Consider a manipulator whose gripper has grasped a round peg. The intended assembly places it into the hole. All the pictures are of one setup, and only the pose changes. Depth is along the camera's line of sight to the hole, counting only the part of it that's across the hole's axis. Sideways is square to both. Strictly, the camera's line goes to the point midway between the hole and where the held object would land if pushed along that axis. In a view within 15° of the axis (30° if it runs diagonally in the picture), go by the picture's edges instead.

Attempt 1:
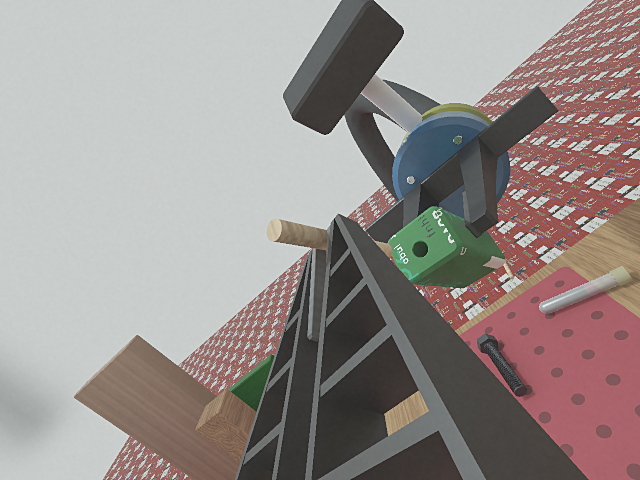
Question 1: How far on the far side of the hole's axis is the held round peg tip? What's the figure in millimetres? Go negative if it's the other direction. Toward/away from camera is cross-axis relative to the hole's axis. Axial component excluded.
4.7
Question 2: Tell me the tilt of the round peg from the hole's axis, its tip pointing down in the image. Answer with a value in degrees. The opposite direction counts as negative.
0
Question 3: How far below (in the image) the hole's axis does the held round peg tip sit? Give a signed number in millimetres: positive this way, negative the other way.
2.8
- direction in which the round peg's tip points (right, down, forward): [0.67, 0.14, 0.73]

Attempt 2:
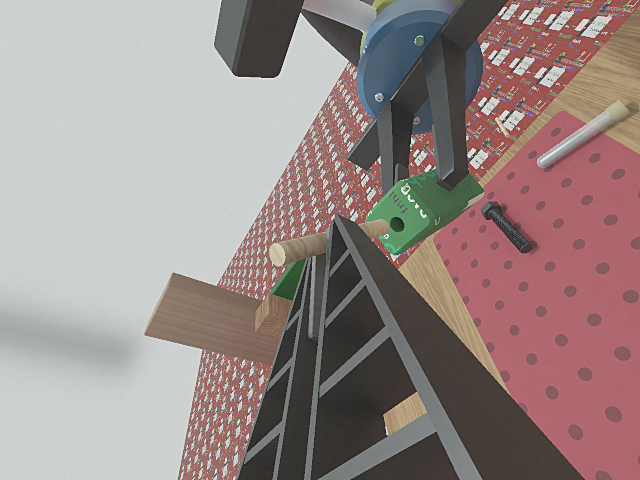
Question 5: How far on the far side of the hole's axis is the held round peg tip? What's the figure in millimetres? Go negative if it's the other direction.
-1.3
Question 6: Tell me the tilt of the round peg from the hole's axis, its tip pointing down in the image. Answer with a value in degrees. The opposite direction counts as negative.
6
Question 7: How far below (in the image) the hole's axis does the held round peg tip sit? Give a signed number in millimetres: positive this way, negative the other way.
-1.4
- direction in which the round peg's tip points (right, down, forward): [0.63, -0.16, 0.76]

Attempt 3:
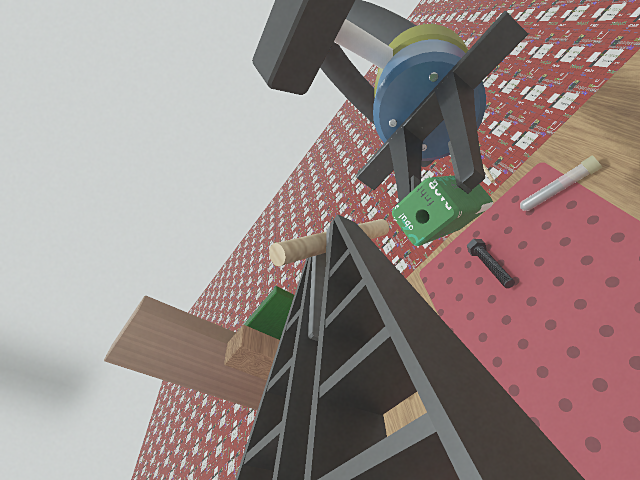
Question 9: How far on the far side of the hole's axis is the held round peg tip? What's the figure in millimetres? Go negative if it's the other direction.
0.0
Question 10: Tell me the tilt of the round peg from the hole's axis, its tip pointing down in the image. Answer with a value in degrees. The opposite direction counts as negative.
0
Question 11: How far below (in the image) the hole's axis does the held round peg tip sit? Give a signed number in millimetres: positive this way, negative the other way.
0.0
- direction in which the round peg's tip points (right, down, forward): [0.63, -0.16, 0.76]
